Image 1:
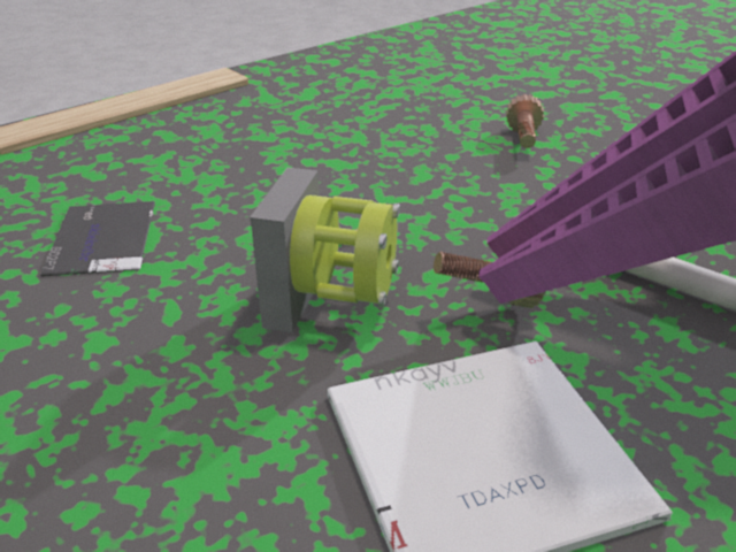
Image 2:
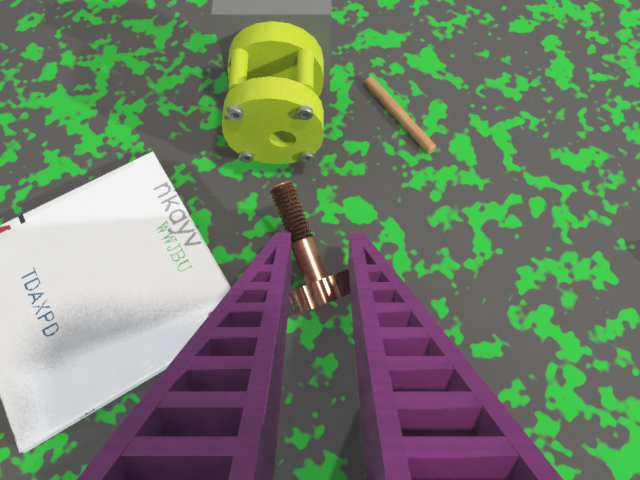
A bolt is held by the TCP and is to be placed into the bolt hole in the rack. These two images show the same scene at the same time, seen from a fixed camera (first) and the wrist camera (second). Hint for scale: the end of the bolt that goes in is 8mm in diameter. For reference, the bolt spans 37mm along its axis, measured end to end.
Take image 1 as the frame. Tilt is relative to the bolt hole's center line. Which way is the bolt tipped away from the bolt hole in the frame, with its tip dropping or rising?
rising
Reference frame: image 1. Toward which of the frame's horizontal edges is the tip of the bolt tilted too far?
Toward the top edge
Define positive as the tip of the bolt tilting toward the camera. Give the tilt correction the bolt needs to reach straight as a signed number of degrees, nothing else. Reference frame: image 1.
-28
